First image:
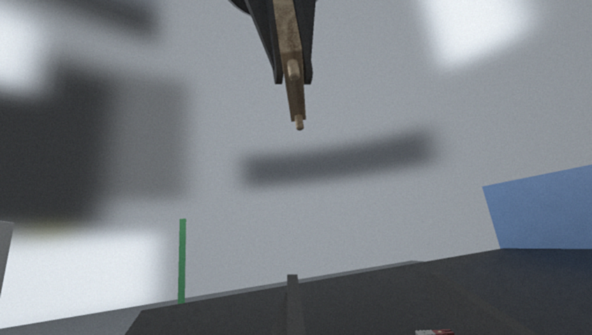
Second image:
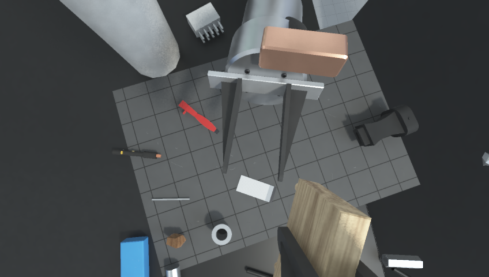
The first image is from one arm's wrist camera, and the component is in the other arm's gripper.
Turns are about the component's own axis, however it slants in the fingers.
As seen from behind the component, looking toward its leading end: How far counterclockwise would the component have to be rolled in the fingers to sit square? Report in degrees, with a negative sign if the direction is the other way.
14

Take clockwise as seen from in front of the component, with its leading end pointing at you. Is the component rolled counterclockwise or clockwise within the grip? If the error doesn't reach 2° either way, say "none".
counterclockwise

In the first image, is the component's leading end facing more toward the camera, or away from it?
toward

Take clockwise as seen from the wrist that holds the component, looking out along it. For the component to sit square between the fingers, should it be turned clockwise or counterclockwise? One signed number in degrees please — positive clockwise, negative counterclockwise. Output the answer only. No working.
-14

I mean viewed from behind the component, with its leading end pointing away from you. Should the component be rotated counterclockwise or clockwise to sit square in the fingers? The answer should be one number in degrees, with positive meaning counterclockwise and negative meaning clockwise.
14
